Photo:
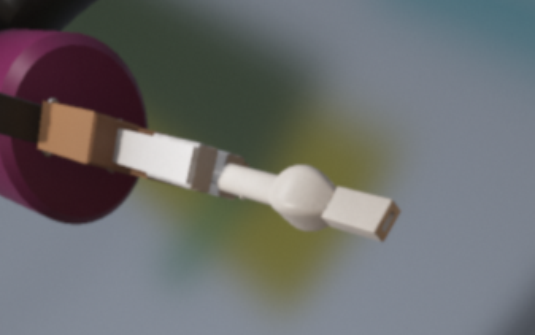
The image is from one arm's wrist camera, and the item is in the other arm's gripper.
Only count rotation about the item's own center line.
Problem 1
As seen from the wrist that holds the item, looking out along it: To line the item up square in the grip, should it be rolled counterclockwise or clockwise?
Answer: clockwise

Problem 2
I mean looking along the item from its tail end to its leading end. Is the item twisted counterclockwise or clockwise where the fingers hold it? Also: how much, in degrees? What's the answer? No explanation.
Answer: counterclockwise, 19 deg

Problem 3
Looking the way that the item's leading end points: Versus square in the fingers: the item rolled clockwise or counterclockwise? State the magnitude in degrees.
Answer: counterclockwise, 19 deg
